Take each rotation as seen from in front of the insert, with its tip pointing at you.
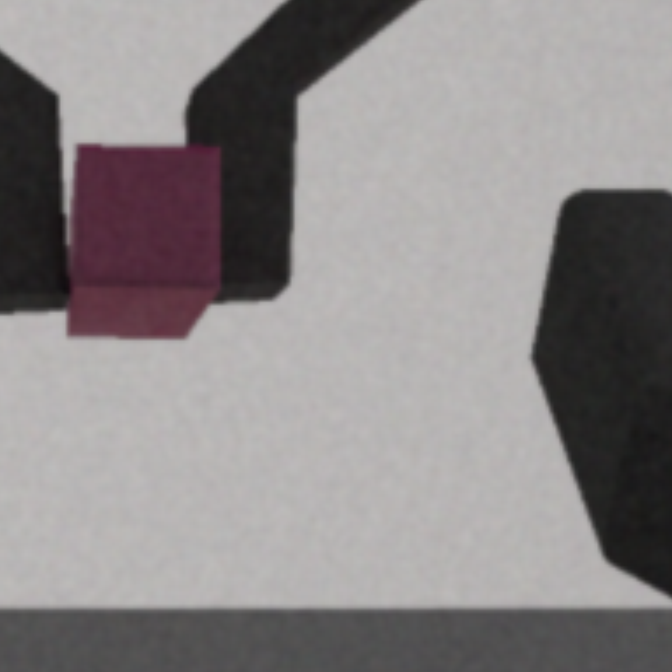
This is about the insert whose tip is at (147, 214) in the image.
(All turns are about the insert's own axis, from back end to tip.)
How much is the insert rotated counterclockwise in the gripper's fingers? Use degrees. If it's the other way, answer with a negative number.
-4.0
